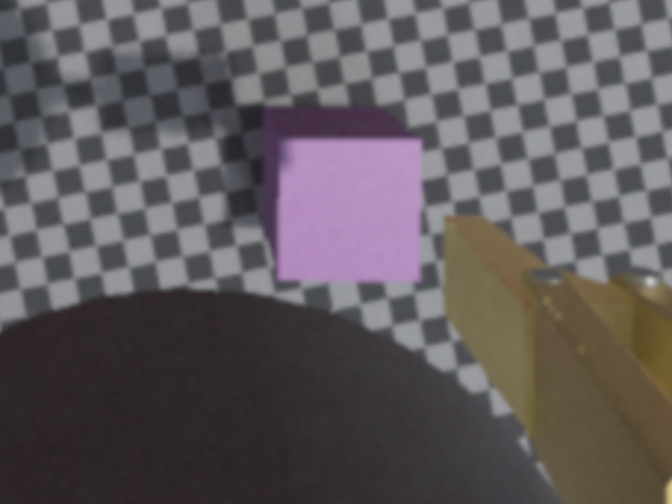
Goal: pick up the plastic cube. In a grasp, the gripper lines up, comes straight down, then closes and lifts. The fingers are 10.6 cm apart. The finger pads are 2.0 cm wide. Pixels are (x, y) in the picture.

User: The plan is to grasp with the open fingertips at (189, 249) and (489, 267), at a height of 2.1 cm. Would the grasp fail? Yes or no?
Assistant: No
